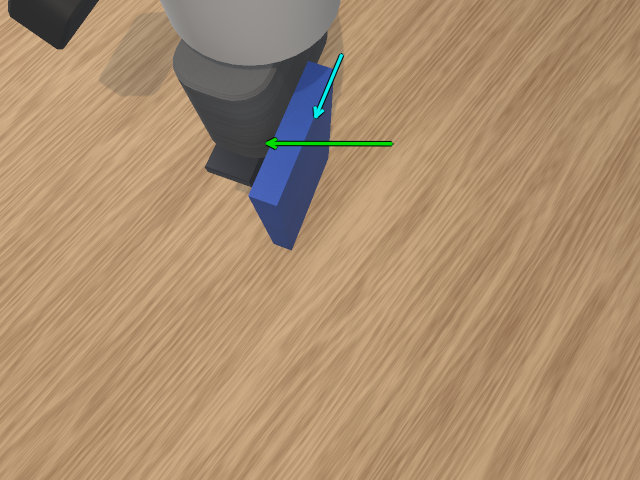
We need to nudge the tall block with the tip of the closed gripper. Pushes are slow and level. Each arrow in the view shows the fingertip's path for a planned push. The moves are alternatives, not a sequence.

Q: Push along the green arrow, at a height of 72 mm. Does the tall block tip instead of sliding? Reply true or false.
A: true

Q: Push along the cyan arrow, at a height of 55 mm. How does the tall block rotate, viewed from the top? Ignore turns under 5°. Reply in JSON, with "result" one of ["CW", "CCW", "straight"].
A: {"result": "straight"}
